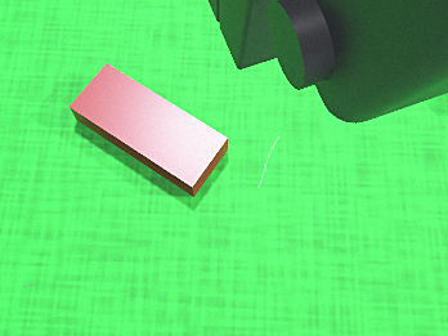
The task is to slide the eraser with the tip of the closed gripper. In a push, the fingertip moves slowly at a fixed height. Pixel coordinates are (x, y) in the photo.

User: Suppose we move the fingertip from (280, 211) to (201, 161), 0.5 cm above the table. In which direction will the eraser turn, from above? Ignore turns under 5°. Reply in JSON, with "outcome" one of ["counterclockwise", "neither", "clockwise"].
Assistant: {"outcome": "neither"}
